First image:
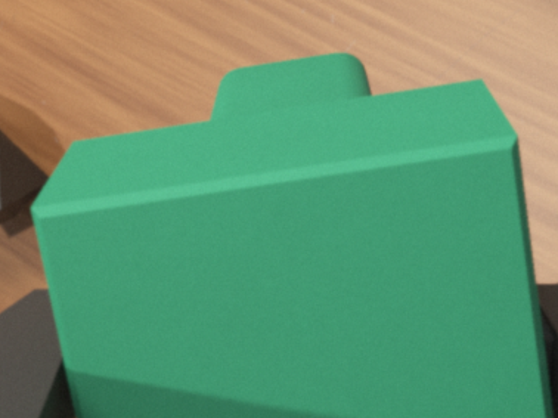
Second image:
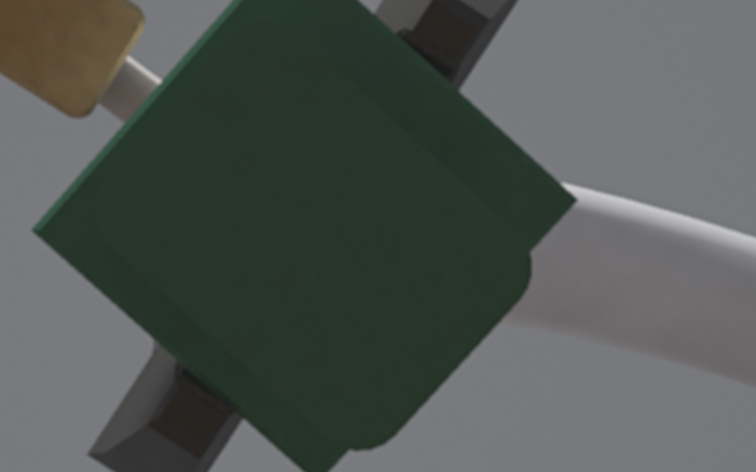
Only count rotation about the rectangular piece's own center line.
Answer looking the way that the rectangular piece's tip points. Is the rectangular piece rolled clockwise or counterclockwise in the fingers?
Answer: counterclockwise

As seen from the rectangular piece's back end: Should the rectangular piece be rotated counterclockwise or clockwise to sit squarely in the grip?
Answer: clockwise
